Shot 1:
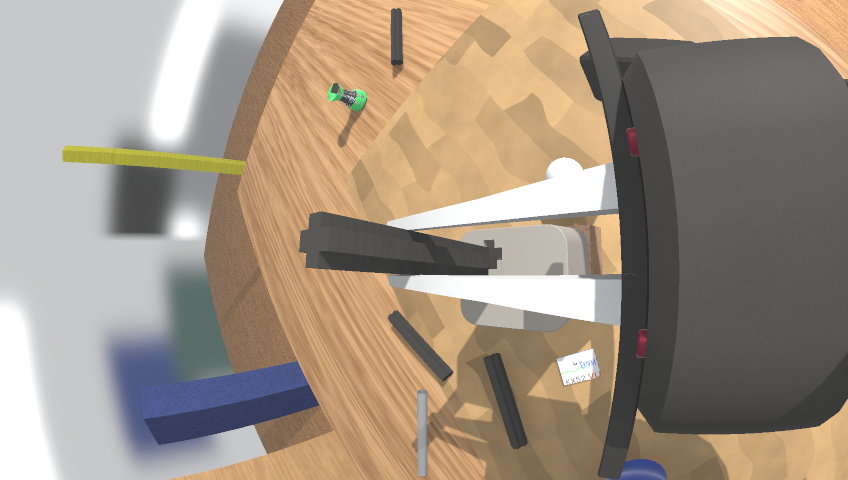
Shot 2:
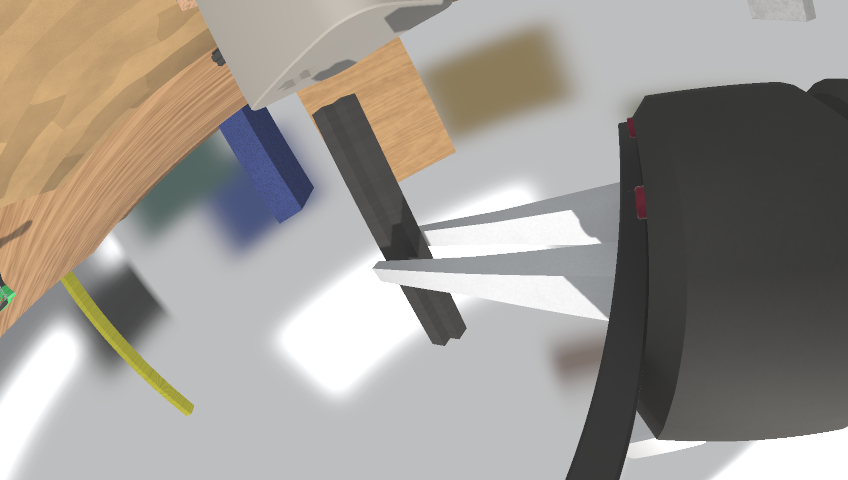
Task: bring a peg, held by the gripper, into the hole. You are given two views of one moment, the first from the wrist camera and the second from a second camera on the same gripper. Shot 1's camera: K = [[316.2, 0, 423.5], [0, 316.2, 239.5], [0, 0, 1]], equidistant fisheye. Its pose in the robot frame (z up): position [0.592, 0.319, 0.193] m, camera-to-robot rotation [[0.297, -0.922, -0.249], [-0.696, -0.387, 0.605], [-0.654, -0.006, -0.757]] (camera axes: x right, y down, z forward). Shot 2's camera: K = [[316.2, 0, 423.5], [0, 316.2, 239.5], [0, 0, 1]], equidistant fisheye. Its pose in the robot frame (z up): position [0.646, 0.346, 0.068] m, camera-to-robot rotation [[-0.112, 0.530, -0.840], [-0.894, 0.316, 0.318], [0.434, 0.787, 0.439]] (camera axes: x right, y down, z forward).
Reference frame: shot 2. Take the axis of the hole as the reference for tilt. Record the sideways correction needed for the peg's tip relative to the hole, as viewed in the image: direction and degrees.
Left, 3.6°

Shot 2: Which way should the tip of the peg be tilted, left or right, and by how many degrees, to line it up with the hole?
Left, 3.6 degrees

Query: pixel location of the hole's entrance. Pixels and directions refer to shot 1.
(489, 254)

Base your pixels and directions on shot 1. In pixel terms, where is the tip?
(483, 262)

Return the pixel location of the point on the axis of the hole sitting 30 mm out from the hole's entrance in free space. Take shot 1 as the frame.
(456, 256)

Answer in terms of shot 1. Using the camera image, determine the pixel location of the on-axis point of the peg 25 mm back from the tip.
(454, 259)

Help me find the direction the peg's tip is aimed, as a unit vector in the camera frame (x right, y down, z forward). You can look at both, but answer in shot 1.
[0.62, 0.12, 0.77]

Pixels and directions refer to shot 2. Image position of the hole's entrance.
(299, 78)

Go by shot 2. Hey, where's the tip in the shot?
(334, 104)

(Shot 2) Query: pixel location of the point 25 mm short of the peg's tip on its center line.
(368, 175)

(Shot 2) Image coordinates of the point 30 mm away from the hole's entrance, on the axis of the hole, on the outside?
(345, 159)

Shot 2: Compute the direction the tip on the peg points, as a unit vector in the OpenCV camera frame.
[-0.40, -0.85, -0.34]

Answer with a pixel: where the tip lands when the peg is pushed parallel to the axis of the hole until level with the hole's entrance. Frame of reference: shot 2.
(314, 69)

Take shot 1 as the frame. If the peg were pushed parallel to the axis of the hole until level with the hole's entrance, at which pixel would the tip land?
(496, 261)

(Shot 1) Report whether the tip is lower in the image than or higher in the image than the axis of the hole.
Lower
